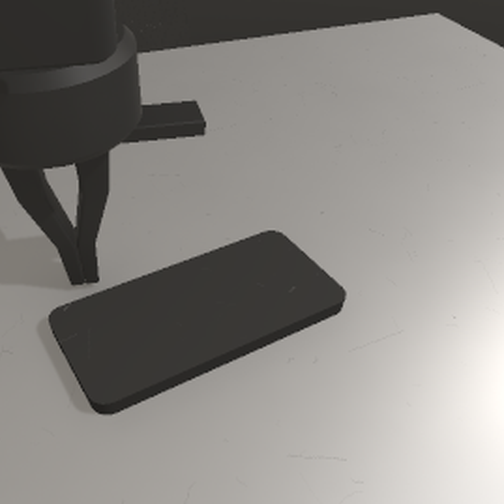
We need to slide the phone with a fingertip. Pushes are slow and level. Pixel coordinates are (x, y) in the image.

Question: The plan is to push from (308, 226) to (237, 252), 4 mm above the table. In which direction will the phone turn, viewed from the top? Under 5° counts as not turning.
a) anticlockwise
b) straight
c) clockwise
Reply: a
